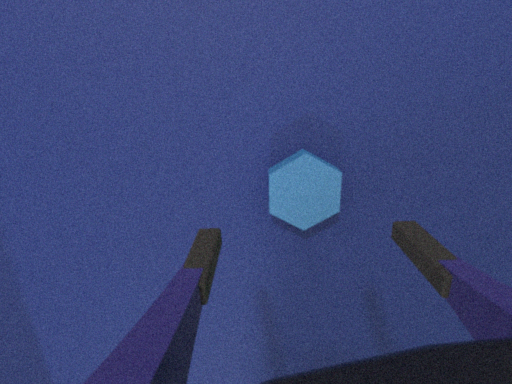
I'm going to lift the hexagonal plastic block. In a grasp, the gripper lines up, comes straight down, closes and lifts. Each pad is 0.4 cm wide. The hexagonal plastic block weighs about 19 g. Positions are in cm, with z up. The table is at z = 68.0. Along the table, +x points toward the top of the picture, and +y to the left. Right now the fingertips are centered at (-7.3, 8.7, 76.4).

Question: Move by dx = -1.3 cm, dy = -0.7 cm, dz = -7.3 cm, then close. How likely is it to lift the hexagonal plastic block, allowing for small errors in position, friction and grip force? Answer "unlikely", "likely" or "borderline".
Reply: borderline
